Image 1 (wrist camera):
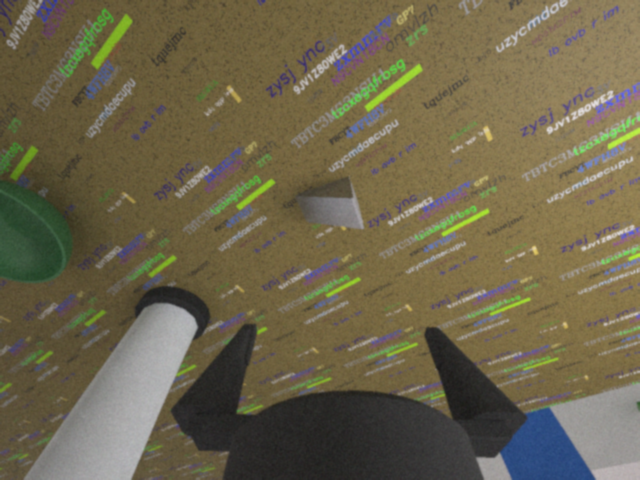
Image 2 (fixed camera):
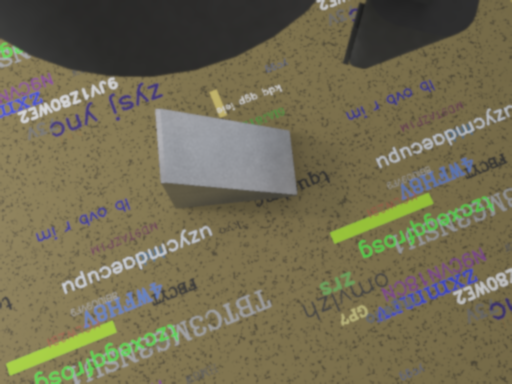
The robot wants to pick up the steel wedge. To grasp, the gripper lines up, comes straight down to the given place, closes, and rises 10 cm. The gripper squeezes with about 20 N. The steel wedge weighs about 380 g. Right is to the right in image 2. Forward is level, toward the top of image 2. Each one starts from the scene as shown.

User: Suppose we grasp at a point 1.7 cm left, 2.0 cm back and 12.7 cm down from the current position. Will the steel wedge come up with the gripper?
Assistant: No.

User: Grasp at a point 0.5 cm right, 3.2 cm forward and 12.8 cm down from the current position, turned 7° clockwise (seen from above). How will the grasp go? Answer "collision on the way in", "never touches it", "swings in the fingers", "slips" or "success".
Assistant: never touches it

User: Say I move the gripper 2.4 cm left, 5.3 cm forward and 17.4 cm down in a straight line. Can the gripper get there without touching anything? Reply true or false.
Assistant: false
